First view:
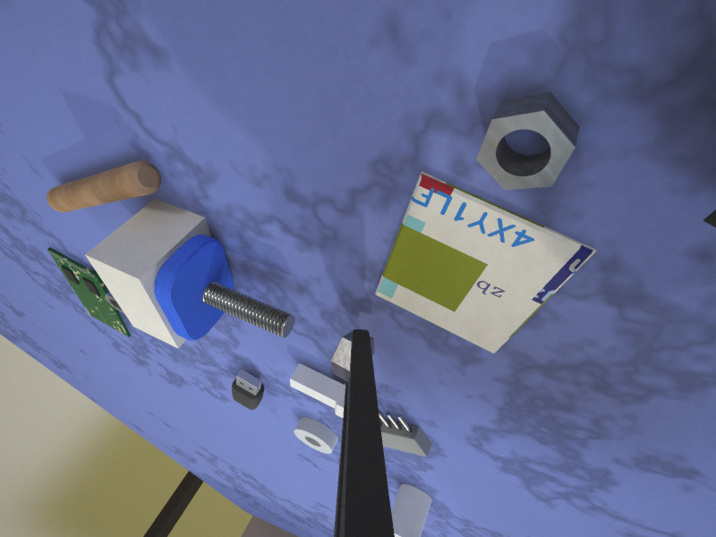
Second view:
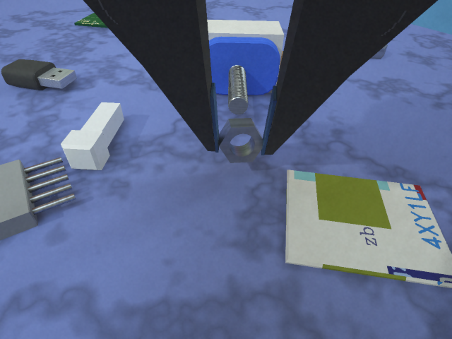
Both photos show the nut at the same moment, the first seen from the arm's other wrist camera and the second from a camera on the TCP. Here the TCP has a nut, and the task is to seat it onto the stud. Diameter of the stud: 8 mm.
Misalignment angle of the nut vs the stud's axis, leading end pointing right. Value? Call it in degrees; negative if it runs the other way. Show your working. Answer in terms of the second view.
Leading end at [239, 135]
10 mm back along its center line: [243, 150]
If it were straight, that would be at [239, 154]
The difference has a component of 4.1 px right
At about 3.25 px/mm, that's 4.1 / 3.25 = 1.3 mm
Its rear end leans asin(1.3 / 10) = 7° that way, so its leading end points left
Answer: -7
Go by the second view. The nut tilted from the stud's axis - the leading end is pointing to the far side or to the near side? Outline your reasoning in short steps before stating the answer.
Leading end at [239, 135]
10 mm back along its center line: [243, 150]
If it were straight, that would be at [239, 154]
The difference has a component of 3.2 px to the near side
At about 2.53 px/mm, that's 3.2 / 2.53 = 1.3 mm
Its rear end leans asin(1.3 / 10) = 7° that way, so its leading end points to the far side
Answer: far side
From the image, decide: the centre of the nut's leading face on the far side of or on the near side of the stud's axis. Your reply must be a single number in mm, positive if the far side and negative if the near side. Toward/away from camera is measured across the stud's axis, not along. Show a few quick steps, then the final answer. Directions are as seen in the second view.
The second view: leading end at [239, 135], stud at [238, 106]
The first view: leading end at [343, 350], stud at [289, 326]
Let g be the gap along the axis, d the offset away from the second view's camera, and s the offset to the right in the second view
s ≈ -0.1 mm
In the second view it looks 9.5 mm out along the axis: 0.5 g + 0.87 d = 9.5
In the first view it looks 17.9 mm out along the axis: 0.94 g + 0.13 d - 0.32 s = 17.9
Solving: g = 19.0 mm, d = 0.0 mm
Answer: 0.0
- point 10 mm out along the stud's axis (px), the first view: [317, 339]
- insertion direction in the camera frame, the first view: [-0.91, -0.34, 0.25]
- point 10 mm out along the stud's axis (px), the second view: [238, 120]
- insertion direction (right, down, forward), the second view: [0.01, -0.66, 0.75]
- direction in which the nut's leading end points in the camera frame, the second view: [-0.11, -0.55, 0.83]
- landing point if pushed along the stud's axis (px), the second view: [238, 106]
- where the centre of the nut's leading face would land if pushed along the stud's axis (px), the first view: [289, 326]
